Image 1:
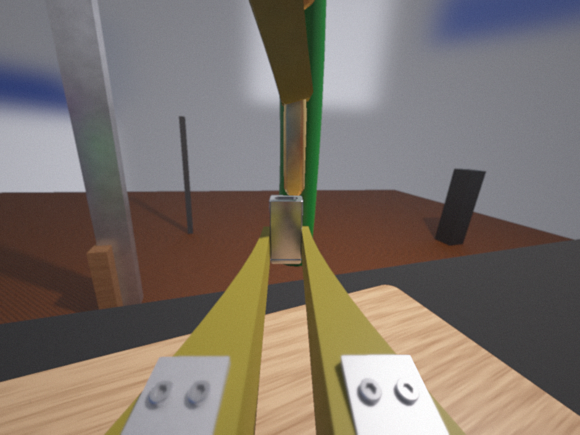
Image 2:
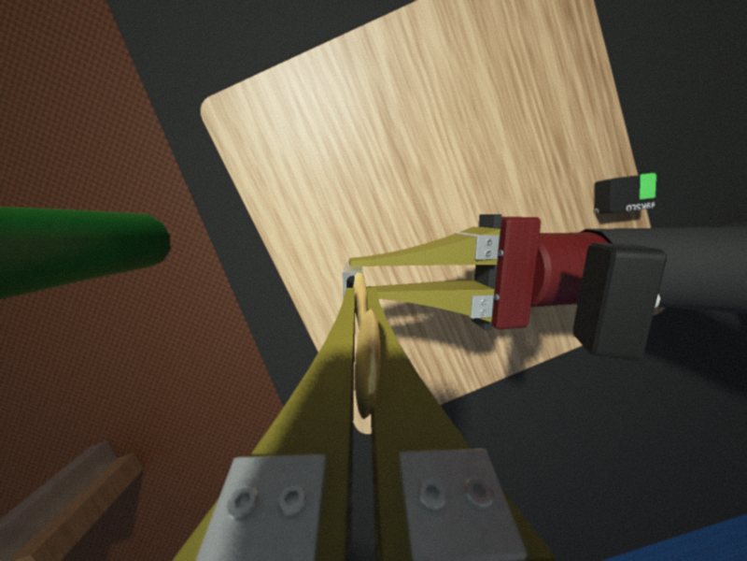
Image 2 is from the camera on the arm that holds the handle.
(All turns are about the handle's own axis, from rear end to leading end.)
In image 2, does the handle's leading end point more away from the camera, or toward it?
Away
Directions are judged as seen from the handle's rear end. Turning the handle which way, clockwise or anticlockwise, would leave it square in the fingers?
Anticlockwise
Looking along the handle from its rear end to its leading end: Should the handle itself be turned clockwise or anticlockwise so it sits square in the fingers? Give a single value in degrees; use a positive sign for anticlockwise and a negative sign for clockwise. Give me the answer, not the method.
+9
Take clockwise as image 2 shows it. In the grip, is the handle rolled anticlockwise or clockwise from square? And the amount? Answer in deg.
Clockwise, 9°
